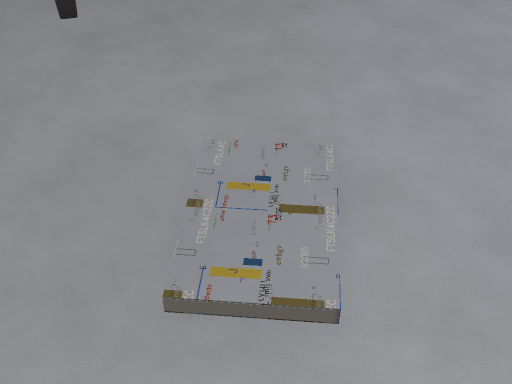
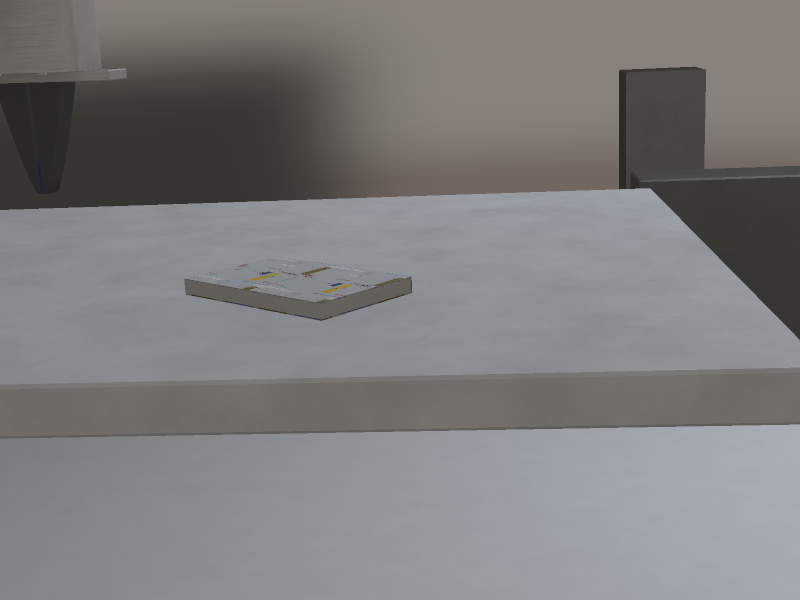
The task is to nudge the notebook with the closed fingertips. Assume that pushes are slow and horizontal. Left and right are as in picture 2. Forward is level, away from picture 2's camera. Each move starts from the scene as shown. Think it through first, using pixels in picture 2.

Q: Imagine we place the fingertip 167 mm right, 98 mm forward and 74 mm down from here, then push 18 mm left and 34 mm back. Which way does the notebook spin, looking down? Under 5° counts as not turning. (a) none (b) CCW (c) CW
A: Center of mass: [296, 285]
Path: [327, 264] to [299, 275]
Looking along the push, its line passes 14 mm right of the center of mass.
Pushing on the right turns it counterclockwise.
Answer: b

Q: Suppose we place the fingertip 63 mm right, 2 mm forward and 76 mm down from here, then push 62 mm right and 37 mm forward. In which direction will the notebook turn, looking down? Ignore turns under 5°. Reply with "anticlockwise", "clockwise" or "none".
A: Center of mass: [296, 285]
Path: [159, 304] to [261, 287]
Looking along the push, its line passes 17 mm left of the center of mass.
Pushing on the left turns it clockwise.
Answer: clockwise
